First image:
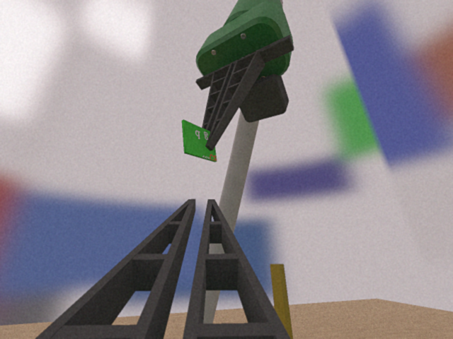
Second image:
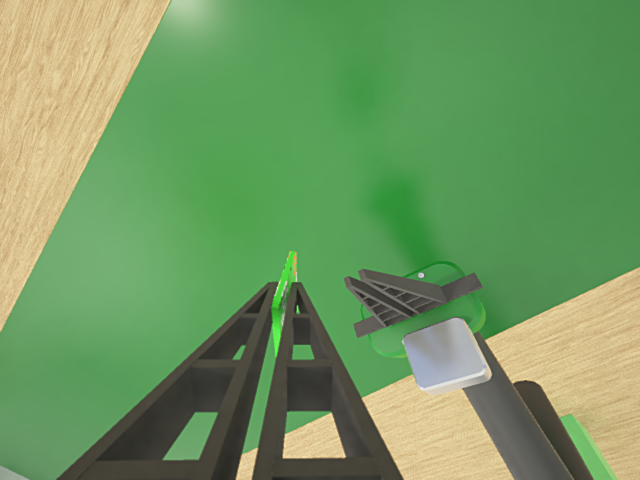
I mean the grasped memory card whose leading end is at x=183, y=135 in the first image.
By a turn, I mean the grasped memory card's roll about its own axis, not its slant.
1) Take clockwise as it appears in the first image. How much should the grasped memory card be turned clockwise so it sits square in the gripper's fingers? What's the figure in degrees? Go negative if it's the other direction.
9
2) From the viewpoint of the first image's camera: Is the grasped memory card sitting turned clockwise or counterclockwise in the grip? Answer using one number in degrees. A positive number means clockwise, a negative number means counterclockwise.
-9
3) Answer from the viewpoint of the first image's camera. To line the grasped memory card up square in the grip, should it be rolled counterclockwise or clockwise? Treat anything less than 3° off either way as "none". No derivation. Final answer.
clockwise
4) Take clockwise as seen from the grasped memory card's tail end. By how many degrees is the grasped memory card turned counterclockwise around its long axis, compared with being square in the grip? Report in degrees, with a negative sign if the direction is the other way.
-9
